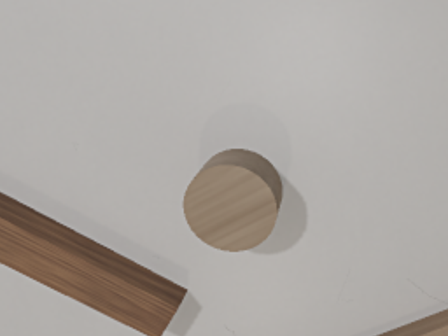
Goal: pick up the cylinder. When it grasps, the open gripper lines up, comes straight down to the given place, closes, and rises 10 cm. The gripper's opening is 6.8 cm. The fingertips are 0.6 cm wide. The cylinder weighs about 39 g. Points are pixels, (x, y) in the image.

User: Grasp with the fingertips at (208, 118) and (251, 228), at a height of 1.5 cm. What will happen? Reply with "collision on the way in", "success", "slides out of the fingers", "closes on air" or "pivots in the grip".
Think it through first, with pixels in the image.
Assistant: Way in: a finger hits the cylinder at (250, 240).
Answer: collision on the way in
